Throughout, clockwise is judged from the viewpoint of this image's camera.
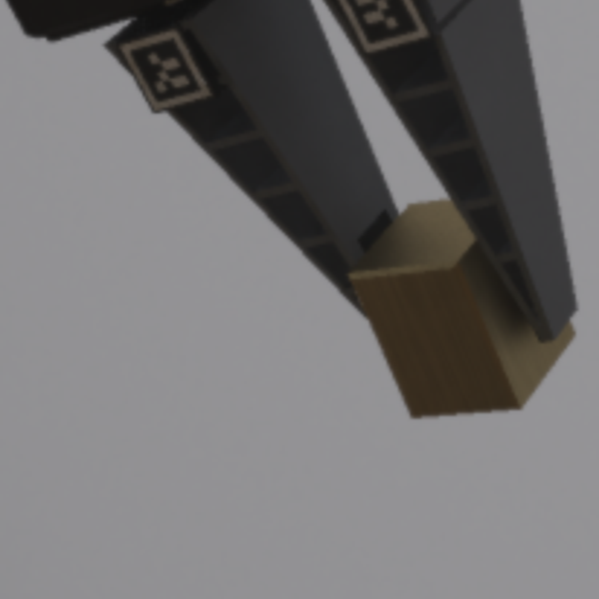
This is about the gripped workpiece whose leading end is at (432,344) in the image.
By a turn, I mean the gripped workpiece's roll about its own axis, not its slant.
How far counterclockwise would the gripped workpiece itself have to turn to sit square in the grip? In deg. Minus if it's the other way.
5

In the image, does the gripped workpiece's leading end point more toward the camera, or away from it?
toward
